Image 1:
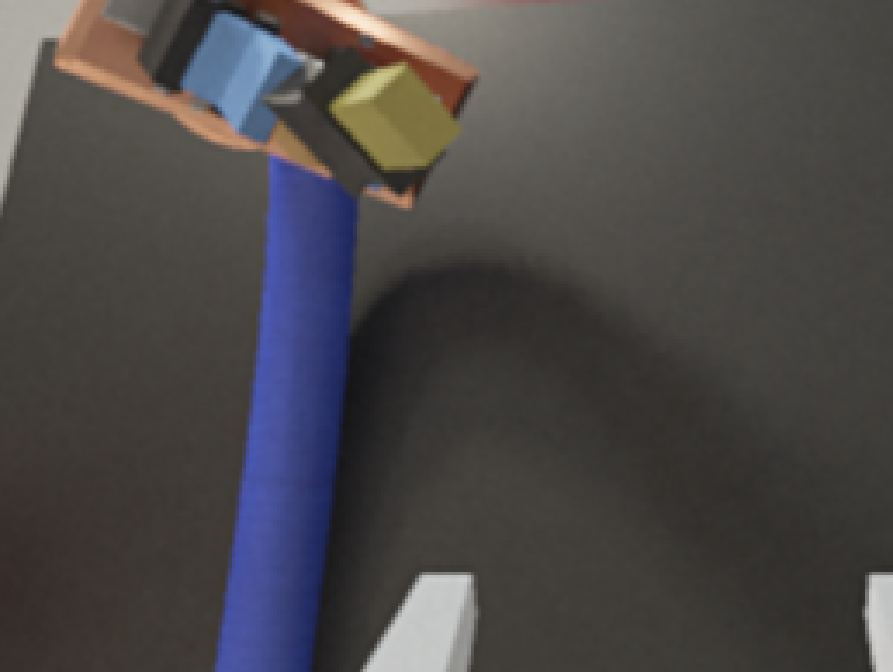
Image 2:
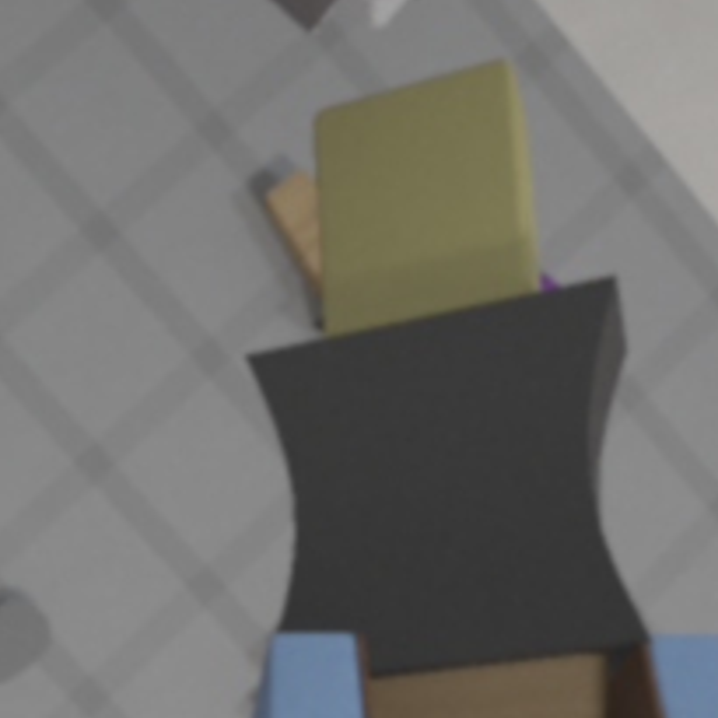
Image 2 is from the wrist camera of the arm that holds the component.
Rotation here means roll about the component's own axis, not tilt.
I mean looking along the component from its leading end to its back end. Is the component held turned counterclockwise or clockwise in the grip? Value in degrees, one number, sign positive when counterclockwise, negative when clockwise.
-24

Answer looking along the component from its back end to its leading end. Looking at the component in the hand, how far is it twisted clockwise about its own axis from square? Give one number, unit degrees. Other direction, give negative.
-24

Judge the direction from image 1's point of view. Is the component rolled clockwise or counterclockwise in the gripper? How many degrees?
clockwise, 24°

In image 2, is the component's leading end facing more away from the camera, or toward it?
away
